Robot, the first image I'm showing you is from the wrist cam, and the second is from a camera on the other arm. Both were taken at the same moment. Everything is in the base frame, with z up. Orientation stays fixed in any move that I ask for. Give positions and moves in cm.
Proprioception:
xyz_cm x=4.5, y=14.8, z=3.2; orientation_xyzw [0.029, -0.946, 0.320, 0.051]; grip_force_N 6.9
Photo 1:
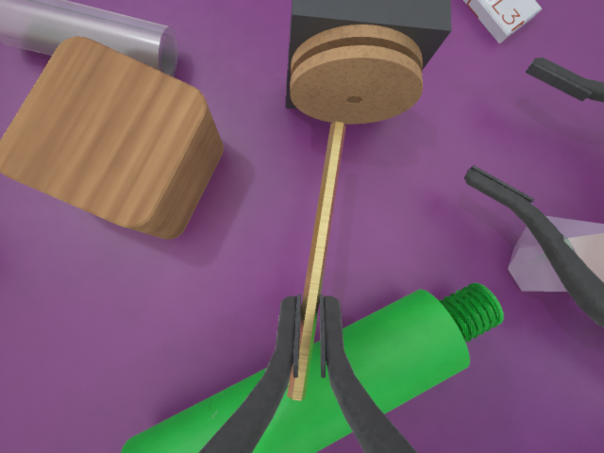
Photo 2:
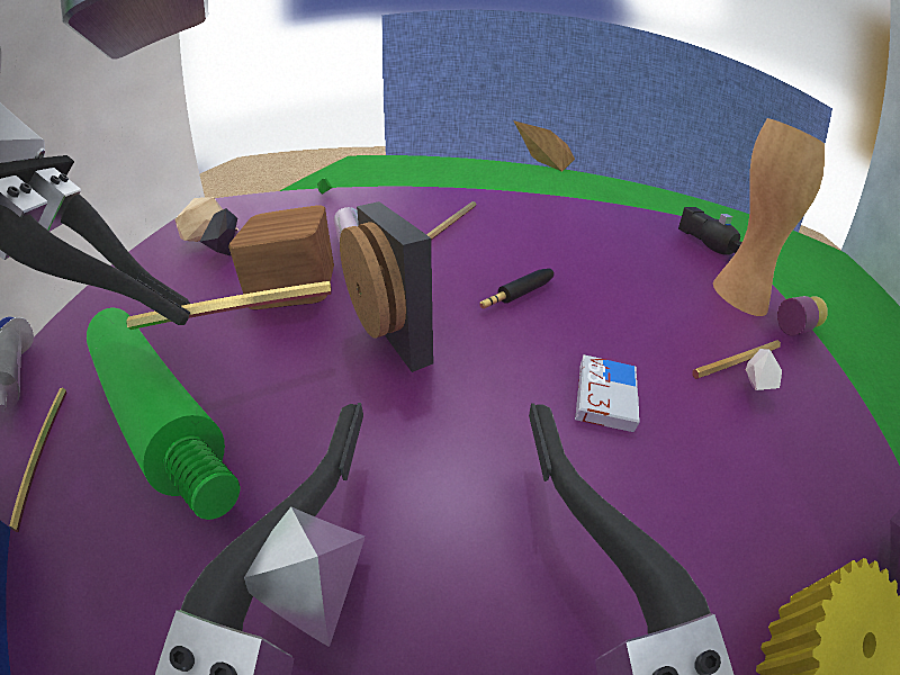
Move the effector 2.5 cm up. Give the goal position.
x=4.5, y=14.8, z=5.7
